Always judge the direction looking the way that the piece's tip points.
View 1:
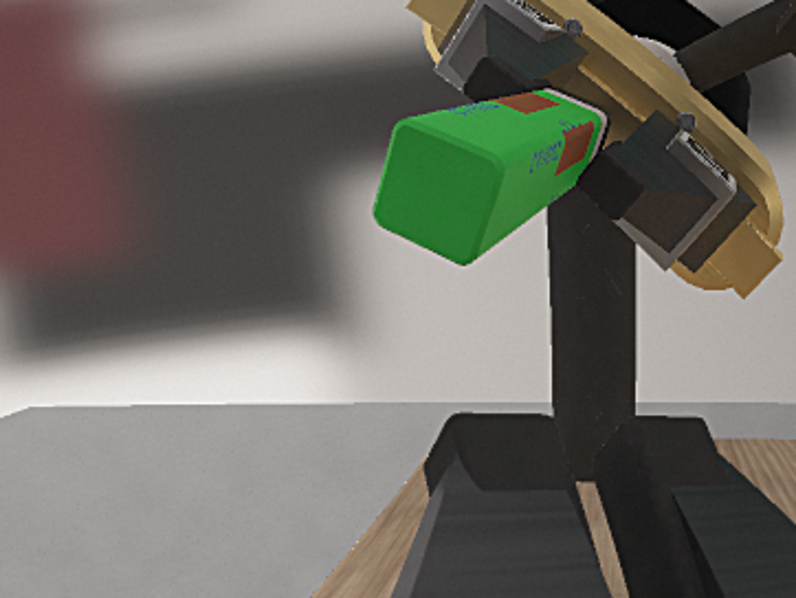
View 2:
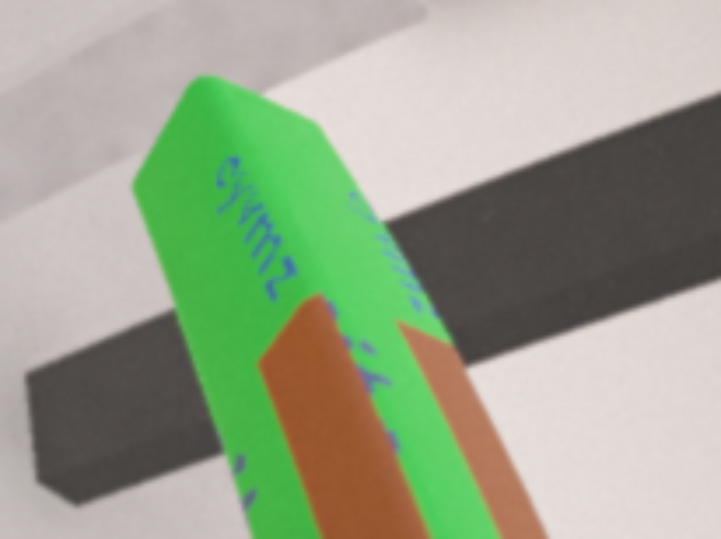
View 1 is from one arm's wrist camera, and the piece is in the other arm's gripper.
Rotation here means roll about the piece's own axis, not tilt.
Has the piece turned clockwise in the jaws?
Yes
